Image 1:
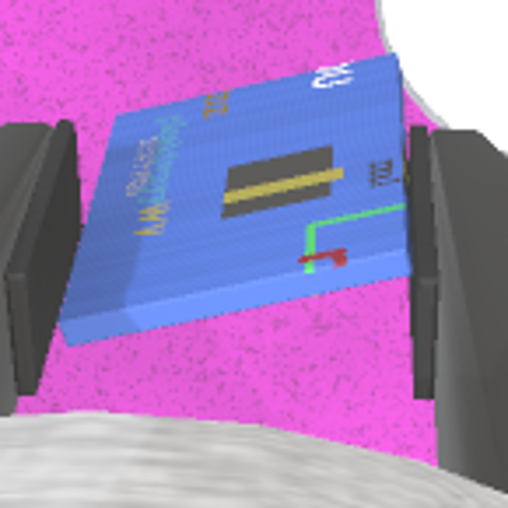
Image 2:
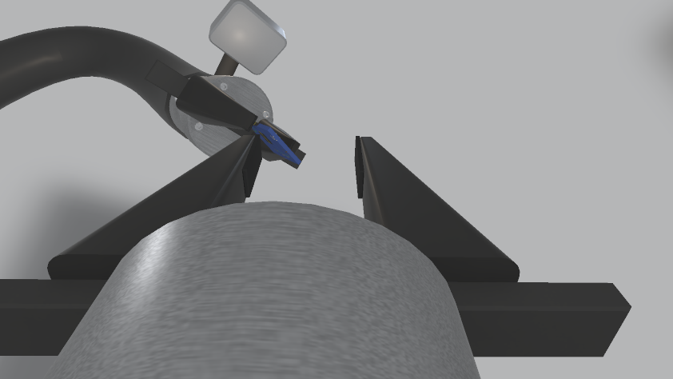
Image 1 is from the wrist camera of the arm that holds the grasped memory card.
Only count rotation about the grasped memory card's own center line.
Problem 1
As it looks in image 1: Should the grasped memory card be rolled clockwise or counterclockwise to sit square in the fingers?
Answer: Clockwise
